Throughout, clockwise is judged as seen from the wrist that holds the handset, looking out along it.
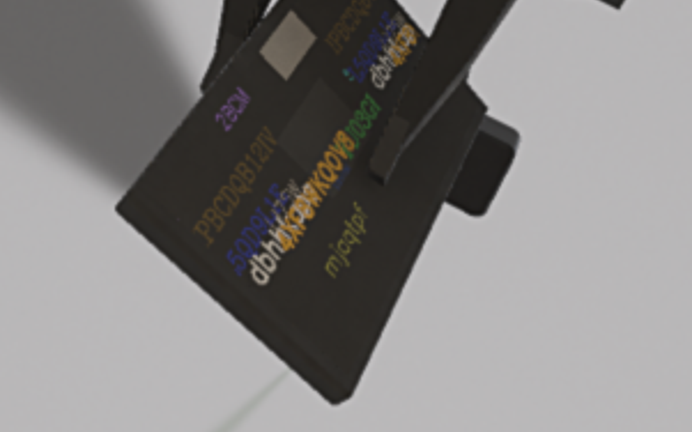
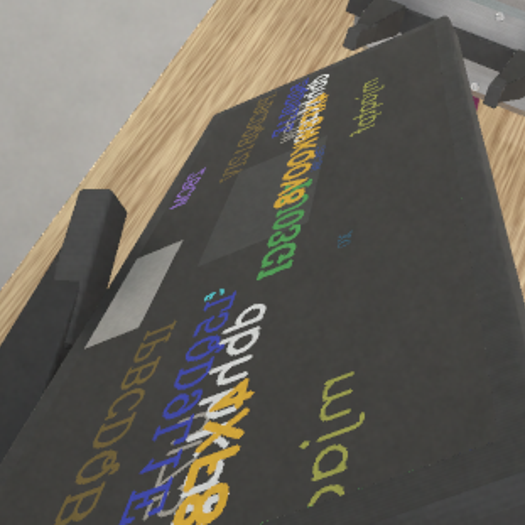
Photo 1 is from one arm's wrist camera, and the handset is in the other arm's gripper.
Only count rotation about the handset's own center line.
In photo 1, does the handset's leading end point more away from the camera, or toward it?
Toward

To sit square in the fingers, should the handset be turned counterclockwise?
No

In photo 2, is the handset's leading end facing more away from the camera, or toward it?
Away

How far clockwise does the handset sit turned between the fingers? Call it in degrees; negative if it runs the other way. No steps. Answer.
-25
